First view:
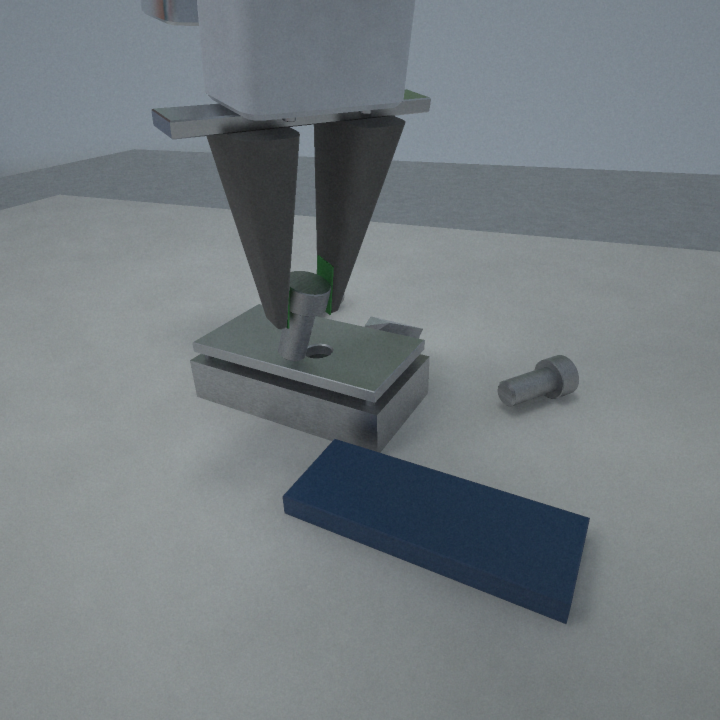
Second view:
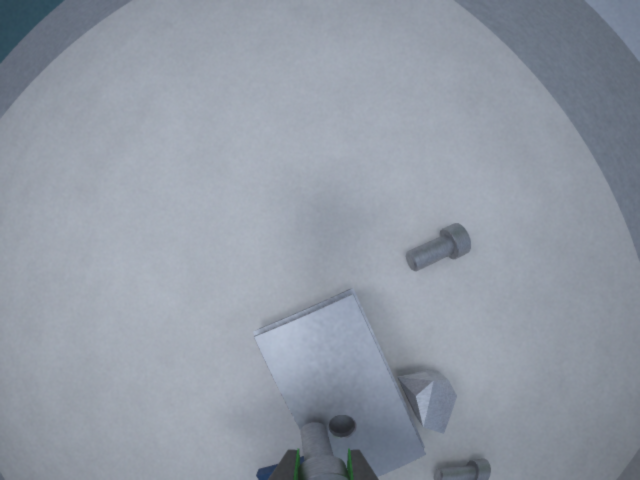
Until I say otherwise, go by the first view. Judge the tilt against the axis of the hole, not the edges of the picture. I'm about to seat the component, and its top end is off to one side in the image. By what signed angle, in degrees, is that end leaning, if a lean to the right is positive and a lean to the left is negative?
15°

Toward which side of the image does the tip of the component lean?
Left

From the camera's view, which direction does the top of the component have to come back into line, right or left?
Left

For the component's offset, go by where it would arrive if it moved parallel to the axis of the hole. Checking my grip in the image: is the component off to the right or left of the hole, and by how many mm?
Left, 13.9 mm

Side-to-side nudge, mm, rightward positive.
13.9 mm

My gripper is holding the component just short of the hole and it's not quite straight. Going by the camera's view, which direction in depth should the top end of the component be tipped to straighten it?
Away from the camera

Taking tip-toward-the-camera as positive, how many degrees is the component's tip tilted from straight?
-8 degrees

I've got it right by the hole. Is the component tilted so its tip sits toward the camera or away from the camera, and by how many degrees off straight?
Tip away from the camera, 8°

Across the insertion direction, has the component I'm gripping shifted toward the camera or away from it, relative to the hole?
It has shifted toward the camera.

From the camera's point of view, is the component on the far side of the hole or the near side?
The near side
